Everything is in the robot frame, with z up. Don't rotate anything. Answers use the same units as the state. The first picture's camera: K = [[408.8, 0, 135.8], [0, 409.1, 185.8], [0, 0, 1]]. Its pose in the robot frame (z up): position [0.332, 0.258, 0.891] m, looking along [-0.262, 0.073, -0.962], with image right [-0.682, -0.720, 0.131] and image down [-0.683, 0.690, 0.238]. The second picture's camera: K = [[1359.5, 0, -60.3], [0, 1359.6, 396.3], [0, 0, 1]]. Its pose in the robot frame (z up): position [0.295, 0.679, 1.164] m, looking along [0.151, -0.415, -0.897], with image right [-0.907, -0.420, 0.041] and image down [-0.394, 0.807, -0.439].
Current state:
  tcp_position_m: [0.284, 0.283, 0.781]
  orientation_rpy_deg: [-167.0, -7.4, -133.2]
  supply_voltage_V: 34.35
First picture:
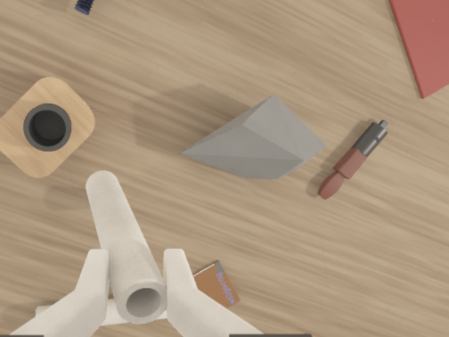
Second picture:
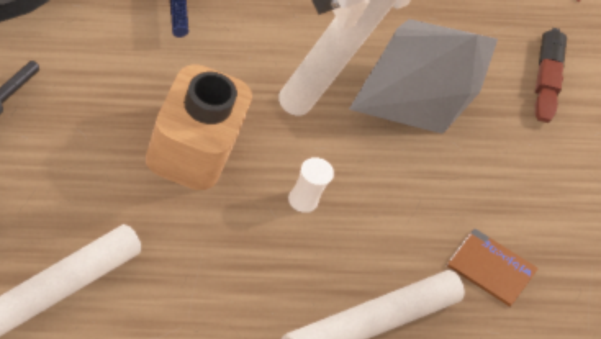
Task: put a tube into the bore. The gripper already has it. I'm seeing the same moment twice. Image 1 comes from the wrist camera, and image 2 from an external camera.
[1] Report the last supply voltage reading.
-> 34.35 V
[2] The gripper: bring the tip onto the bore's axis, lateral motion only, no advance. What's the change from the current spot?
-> [0.034, 0.000, 0.000]
